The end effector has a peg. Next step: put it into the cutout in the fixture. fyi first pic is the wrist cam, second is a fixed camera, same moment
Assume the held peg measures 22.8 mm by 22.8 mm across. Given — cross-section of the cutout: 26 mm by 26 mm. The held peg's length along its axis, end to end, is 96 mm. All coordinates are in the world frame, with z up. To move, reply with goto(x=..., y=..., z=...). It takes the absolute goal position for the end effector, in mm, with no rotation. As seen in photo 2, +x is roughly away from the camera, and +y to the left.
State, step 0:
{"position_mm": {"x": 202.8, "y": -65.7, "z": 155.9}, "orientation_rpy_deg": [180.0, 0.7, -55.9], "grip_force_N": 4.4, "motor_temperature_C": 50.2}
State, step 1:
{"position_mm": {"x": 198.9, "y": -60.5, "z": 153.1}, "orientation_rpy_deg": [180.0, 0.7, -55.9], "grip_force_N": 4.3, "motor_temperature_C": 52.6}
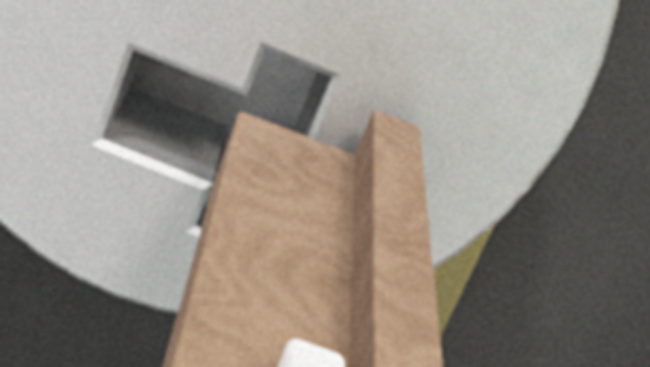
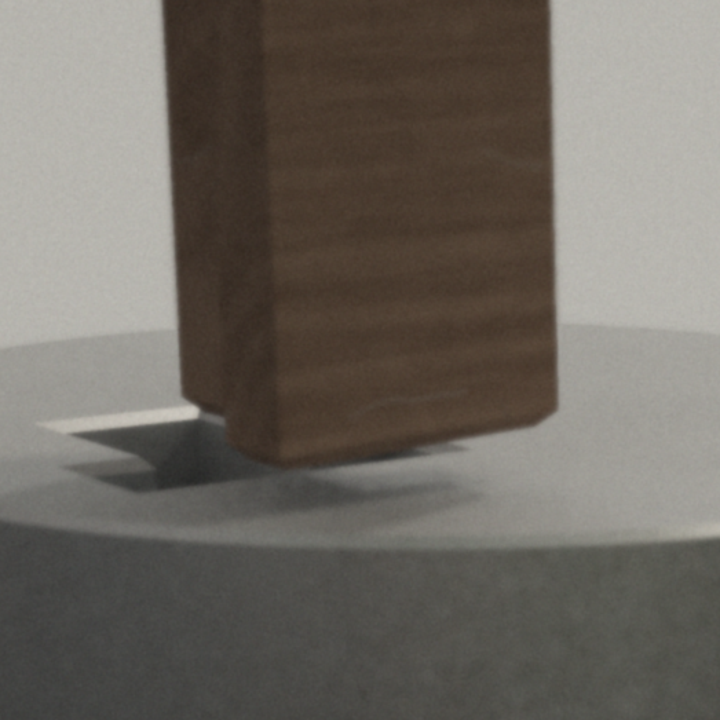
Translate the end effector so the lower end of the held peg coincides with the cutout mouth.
goto(x=210.6, y=-51.9, z=149.9)
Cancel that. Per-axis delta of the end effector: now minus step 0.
{"x": -3.9, "y": 5.2, "z": -2.8}
